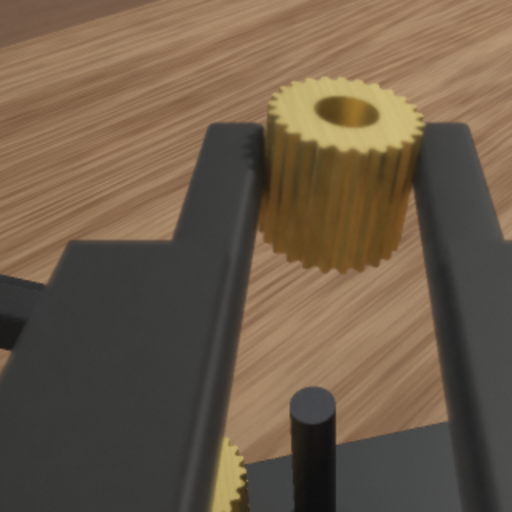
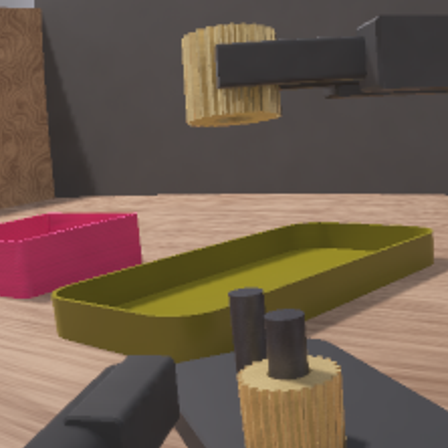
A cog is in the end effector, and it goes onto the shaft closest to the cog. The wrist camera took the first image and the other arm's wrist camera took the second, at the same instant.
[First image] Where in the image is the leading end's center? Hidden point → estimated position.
(329, 226)

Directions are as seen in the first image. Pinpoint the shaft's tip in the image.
(312, 404)

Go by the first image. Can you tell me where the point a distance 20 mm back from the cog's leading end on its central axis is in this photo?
(344, 128)

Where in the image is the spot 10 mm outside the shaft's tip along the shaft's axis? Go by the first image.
(311, 370)

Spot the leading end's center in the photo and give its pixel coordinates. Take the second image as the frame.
(234, 119)

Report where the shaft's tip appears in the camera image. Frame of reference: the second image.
(245, 291)

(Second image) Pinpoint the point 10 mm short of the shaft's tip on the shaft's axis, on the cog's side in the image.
(242, 255)

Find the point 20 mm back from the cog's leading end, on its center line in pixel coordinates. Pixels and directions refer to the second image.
(229, 47)

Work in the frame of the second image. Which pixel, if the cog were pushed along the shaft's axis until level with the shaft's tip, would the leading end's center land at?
(248, 288)

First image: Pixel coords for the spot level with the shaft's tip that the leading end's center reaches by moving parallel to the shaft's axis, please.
(331, 408)

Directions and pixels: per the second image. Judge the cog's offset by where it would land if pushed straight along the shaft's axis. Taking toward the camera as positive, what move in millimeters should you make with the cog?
4 mm

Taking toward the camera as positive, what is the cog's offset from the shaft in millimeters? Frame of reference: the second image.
-4 mm

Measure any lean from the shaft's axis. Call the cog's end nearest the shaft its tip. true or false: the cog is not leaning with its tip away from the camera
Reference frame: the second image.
true

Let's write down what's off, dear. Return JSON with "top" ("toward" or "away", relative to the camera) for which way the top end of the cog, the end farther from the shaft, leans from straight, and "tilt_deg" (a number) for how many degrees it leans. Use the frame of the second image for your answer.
{"top": "away", "tilt_deg": 7}
